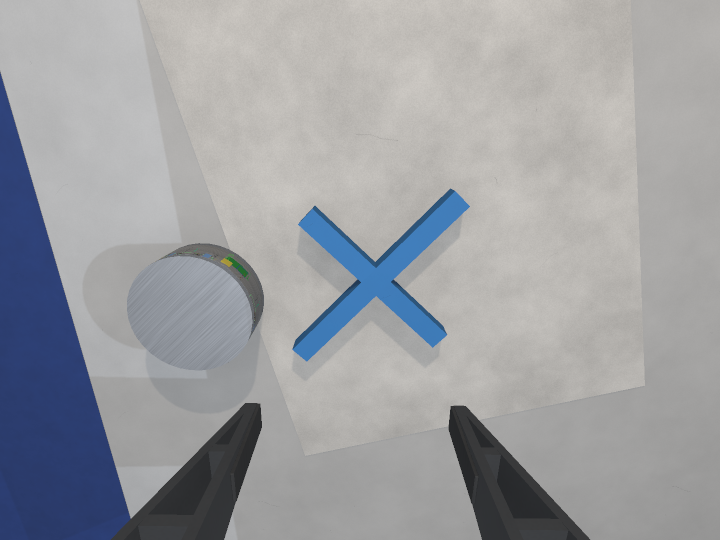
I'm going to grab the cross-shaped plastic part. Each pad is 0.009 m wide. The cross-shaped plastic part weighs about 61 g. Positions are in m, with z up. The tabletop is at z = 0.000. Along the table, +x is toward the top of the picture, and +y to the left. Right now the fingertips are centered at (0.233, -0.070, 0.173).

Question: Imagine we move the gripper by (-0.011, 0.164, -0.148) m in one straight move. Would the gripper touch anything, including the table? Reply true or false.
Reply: true
